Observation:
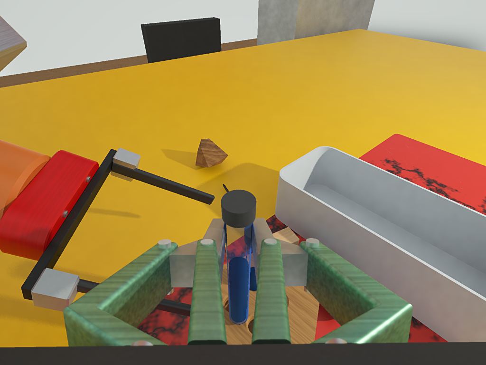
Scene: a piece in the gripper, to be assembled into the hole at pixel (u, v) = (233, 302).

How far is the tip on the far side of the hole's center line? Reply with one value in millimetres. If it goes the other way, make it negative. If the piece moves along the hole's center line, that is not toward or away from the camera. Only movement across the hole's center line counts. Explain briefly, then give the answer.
Tip at (238, 315), hole at (233, 302)
Gap along the axis ≈ 2.3 mm
Pushed straight in, it lands at (238, 317)
Its miss has a component of 14.4 px closer to the camera
Scale that way ≈ 1.44 px/mm
Offset = 14.4 / 1.44 = 10.0 mm
So: -10.0
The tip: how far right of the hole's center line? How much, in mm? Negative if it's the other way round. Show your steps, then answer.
Tip at (238, 315), hole at (233, 302)
Gap along the axis ≈ 2.3 mm
Pushed straight in, it lands at (238, 317)
Its miss has a component of 4.8 px right
Scale that way ≈ 1.46 px/mm
Offset = 4.8 / 1.46 = 3.3 mm
So: 3.3
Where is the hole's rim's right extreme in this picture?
(243, 302)
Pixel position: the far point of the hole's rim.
(233, 293)
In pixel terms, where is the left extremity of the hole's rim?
(224, 303)
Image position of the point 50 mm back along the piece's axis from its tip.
(238, 272)
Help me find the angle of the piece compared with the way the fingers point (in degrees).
64°
